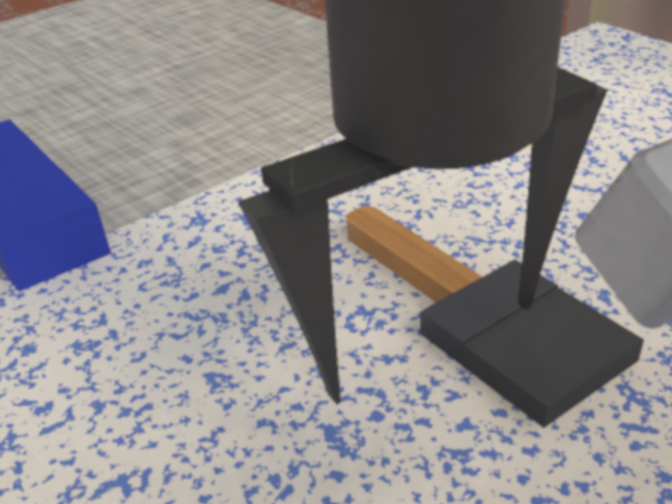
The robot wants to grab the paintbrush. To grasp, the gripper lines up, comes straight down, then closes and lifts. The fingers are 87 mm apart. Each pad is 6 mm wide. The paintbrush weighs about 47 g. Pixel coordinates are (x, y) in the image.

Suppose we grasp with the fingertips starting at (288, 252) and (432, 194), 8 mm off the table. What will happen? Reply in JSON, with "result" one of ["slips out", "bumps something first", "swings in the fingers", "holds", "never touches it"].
{"result": "holds"}
